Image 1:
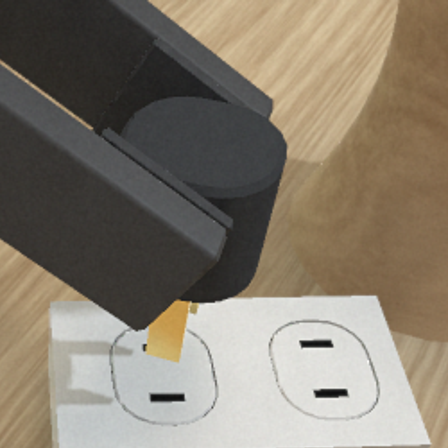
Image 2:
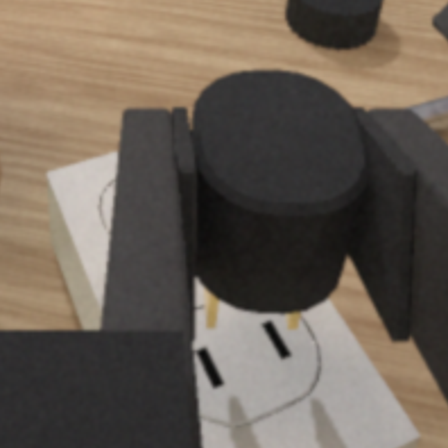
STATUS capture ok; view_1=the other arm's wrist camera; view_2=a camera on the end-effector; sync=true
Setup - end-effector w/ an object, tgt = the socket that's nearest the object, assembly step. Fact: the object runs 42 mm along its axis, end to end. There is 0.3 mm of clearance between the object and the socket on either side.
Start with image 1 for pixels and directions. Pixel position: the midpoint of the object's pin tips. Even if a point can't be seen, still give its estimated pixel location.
[172, 332]
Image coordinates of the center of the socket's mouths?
[163, 371]
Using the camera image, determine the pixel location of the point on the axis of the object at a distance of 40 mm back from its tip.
[202, 148]
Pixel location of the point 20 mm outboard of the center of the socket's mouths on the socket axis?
[178, 302]
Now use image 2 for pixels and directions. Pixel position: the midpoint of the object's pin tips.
[249, 311]
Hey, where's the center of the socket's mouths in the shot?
[243, 353]
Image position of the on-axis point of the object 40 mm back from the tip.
[278, 138]
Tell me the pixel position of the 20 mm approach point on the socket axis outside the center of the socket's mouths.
[255, 279]
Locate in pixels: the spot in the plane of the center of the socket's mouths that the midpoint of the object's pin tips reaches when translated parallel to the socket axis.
[242, 352]
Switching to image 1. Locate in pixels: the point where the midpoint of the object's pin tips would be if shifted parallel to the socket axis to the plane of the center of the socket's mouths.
[163, 371]
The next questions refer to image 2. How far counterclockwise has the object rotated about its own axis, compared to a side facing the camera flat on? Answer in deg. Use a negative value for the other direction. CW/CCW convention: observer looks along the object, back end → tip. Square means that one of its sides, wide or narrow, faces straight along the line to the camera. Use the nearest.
+15
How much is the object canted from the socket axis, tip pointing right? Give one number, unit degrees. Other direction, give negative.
0
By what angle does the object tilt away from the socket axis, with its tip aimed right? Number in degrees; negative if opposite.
0
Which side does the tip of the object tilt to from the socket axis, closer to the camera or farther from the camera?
Farther
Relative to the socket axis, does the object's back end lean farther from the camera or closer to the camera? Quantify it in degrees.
Closer, 2 degrees
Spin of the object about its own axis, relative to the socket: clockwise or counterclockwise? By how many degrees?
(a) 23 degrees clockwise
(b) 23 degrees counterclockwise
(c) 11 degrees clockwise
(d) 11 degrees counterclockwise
a
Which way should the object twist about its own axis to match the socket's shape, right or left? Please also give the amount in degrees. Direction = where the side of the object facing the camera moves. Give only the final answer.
Right, 23 degrees
